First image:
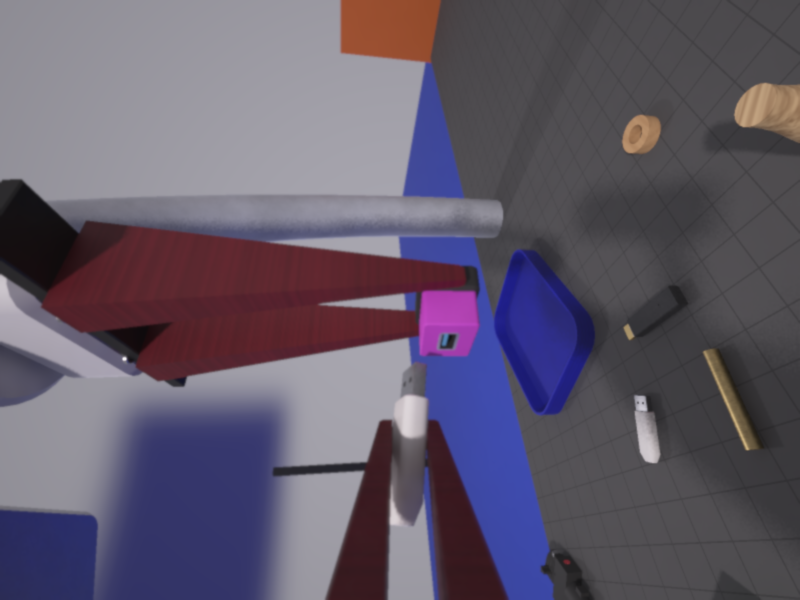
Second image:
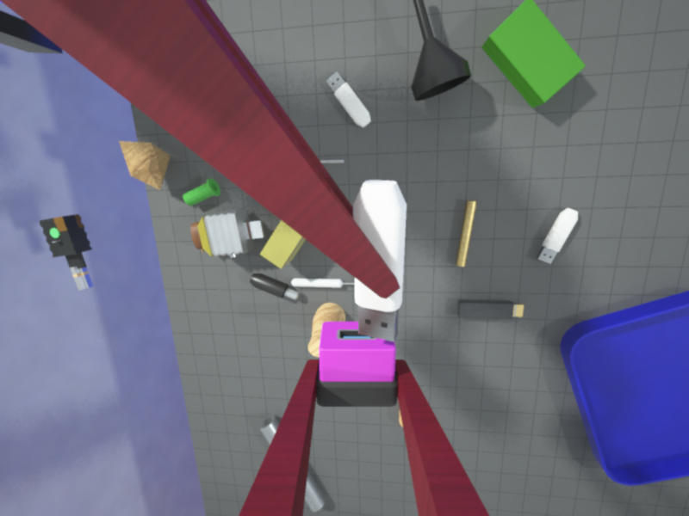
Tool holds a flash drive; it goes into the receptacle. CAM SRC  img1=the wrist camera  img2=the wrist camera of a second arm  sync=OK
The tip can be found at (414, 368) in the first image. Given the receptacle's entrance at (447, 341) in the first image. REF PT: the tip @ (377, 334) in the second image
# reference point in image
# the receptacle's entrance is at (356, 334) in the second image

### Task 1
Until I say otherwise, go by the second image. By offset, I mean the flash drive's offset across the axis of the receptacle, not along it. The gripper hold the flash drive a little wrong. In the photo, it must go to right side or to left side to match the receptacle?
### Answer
Left side
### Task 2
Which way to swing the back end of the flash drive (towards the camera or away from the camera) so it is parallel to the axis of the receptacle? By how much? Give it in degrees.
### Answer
away, 5°
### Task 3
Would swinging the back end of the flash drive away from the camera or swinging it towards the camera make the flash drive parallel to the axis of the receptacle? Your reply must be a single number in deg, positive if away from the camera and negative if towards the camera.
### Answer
+5
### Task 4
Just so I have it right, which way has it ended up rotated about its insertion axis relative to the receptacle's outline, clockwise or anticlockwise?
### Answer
Clockwise
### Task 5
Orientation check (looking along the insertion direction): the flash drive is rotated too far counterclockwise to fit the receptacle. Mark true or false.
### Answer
False
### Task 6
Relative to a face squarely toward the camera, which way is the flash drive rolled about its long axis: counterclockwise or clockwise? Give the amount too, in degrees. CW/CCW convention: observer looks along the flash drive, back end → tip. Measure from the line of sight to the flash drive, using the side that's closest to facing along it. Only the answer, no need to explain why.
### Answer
clockwise, 16°
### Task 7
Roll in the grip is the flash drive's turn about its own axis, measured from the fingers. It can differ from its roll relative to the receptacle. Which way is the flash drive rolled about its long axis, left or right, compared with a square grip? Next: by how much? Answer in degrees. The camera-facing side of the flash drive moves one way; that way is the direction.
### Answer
left, 22°
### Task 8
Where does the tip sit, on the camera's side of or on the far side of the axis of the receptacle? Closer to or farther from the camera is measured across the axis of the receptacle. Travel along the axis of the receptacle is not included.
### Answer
camera's side
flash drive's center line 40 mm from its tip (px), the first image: (404, 491)
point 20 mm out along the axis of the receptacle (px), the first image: (451, 397)
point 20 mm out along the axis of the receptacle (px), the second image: (357, 283)
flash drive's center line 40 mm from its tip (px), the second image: (379, 215)
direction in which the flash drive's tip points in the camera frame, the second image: [0.03, 0.91, 0.41]
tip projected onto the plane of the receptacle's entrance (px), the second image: (377, 353)
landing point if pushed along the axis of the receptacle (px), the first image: (414, 349)
